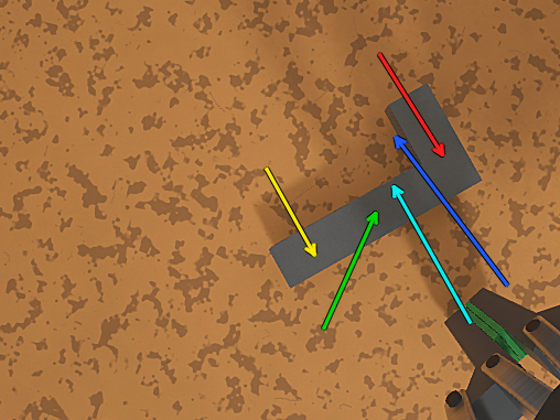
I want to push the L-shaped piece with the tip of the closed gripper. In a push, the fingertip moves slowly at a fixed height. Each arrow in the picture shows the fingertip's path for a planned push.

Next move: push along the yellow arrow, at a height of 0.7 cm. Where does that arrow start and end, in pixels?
From [266, 168] to [314, 254]

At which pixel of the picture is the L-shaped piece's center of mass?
[384, 193]

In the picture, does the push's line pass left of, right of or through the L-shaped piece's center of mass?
Left of it

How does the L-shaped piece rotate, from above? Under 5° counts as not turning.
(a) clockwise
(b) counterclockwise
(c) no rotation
b
